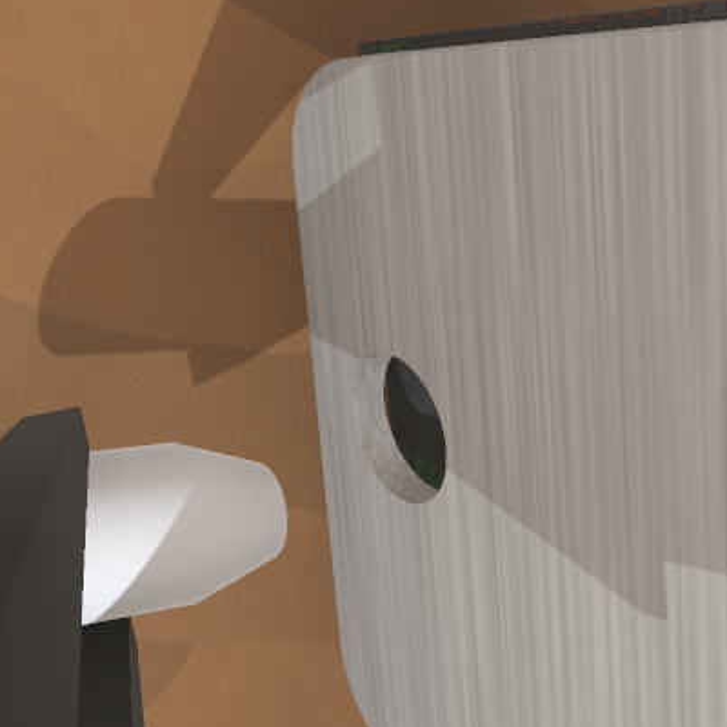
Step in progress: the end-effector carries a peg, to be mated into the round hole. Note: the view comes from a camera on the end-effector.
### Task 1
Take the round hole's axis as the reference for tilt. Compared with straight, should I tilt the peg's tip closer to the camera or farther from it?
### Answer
Closer to the camera.

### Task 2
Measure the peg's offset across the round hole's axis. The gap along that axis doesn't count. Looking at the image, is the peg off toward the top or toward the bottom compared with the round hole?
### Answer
It's off toward the bottom of the image.

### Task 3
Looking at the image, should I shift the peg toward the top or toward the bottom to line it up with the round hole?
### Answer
Shift it toward the top of the image.

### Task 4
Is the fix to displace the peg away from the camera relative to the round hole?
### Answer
Yes

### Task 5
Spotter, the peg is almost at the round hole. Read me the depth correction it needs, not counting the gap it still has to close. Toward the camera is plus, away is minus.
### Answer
-15.9 mm

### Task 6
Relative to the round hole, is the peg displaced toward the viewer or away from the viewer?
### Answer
Toward the viewer

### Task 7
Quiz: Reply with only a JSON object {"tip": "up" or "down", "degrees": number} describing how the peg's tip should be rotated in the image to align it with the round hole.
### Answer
{"tip": "up", "degrees": 8}

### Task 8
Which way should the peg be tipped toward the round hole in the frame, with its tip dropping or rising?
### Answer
rising
